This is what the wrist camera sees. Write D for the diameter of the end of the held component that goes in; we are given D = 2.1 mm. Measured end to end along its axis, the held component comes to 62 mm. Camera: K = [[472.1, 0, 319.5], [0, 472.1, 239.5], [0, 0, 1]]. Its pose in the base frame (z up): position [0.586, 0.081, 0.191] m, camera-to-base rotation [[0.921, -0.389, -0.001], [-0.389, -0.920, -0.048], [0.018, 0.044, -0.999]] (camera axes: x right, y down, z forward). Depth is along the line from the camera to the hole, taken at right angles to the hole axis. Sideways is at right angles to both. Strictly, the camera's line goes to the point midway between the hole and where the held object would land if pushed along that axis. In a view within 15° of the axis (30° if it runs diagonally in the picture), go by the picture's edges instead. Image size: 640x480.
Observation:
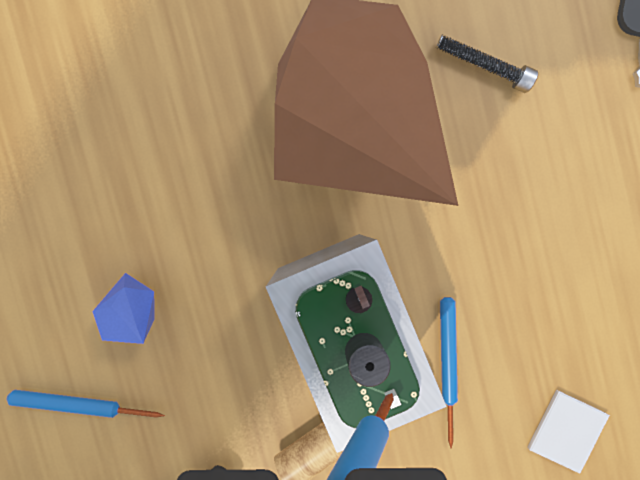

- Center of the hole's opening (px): [369, 366]
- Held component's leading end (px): [391, 393]
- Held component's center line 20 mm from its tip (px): [373, 430]
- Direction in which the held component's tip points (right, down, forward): [0.32, -0.05, 0.95]
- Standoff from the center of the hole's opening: 12 mm
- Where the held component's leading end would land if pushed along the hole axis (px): [384, 376]

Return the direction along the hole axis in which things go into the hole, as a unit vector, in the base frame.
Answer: [0.00, 0.00, -1.00]

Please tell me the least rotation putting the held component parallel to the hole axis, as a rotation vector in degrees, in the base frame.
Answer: [7, 18, 0]

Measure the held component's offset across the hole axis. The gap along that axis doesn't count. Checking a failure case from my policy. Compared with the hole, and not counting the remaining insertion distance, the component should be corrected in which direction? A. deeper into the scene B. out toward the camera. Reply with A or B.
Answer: B

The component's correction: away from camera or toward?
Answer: Toward the camera.

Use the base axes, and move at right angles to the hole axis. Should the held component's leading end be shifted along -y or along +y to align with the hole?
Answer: +y

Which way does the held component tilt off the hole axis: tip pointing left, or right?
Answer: Right

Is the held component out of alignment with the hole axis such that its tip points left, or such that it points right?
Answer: Right
